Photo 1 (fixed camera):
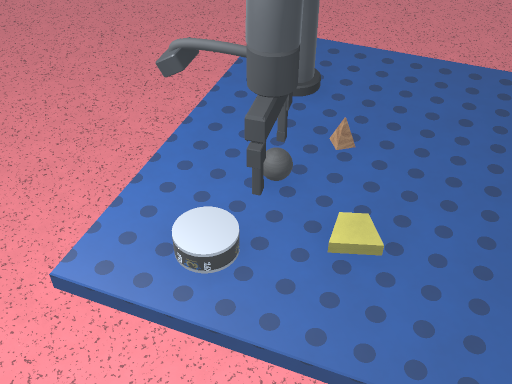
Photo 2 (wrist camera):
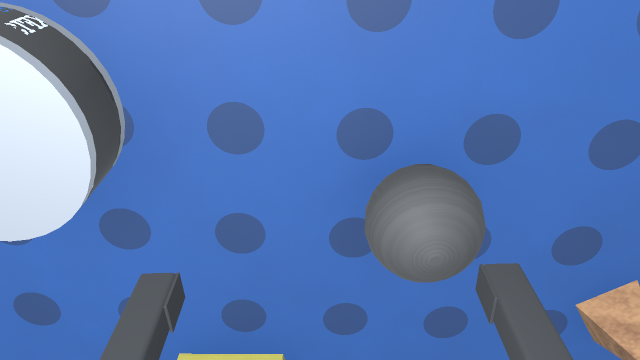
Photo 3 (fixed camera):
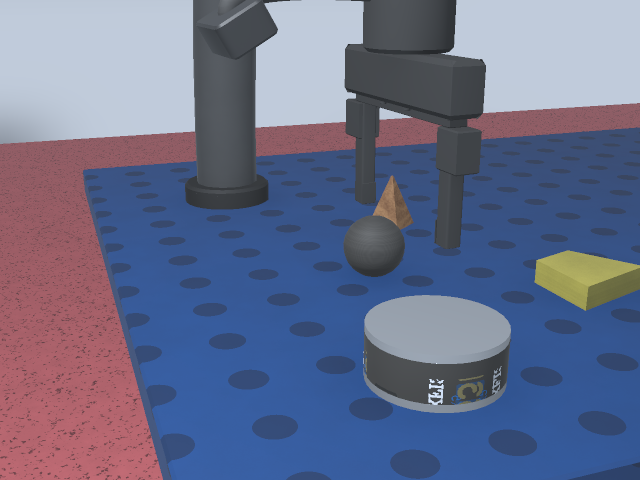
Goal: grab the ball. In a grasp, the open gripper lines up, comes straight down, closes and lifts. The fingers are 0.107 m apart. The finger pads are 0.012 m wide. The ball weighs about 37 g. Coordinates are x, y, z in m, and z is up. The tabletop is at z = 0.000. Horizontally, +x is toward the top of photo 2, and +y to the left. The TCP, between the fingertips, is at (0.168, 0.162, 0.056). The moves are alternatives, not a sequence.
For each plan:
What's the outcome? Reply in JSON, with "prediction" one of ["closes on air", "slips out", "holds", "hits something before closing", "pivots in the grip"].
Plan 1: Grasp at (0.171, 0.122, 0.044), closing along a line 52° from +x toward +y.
{"prediction": "slips out"}
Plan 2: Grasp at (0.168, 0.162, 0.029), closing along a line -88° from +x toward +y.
{"prediction": "hits something before closing"}
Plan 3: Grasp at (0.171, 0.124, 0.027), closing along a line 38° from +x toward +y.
{"prediction": "holds"}
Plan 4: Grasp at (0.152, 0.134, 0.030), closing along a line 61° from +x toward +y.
{"prediction": "slips out"}
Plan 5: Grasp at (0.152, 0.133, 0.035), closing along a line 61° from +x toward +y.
{"prediction": "slips out"}
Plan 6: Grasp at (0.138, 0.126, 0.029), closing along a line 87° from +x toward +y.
{"prediction": "closes on air"}
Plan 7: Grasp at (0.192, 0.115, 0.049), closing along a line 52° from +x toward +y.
{"prediction": "closes on air"}
